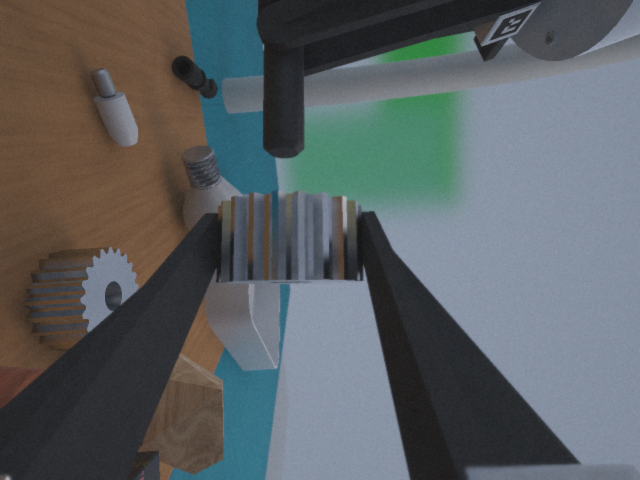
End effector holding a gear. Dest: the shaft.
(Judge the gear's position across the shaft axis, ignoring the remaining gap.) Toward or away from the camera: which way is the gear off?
Away from the camera

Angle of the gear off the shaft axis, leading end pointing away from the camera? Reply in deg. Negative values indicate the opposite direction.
0

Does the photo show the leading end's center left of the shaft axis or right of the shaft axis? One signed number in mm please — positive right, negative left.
2.4
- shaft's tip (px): (283, 153)
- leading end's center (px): (291, 209)
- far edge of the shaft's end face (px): (283, 158)
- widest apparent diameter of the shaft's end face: 29 px
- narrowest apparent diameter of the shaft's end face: 11 px
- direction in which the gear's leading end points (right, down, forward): [-0.01, -0.99, 0.14]
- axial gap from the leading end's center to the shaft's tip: 18.3 mm
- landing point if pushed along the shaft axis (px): (291, 155)
